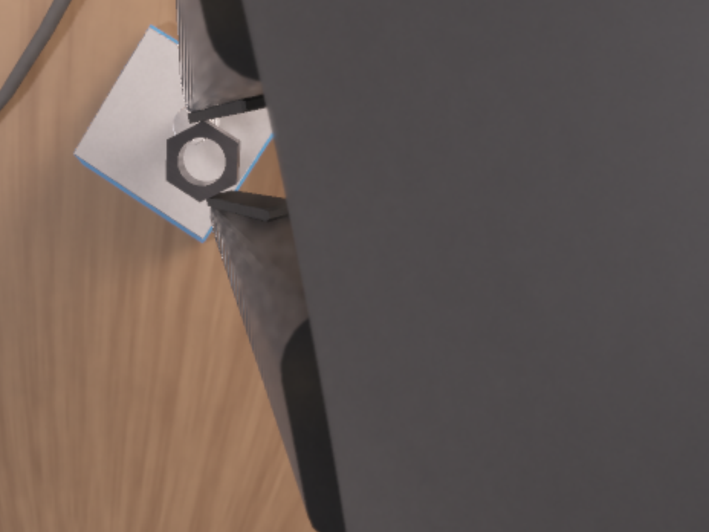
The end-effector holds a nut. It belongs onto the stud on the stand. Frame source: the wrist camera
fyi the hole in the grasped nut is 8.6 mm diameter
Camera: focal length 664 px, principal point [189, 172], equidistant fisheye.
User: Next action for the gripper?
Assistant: Shift the nut 4 mm left and 6 mm up in the image. Then slide it straight on.
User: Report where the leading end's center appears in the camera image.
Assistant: [206, 158]
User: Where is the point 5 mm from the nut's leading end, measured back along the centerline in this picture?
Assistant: [202, 160]
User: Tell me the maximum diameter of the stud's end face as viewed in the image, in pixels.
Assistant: 38 px
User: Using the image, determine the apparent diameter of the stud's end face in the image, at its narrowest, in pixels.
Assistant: 38 px
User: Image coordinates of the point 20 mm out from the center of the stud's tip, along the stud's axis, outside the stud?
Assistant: [174, 129]
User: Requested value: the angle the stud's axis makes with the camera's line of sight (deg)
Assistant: 9 deg
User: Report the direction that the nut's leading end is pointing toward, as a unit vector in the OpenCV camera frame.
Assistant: [0.15, -0.11, 0.98]
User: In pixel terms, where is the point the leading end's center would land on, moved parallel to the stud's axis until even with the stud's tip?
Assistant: [210, 155]
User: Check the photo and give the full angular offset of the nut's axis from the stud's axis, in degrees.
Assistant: 0 deg
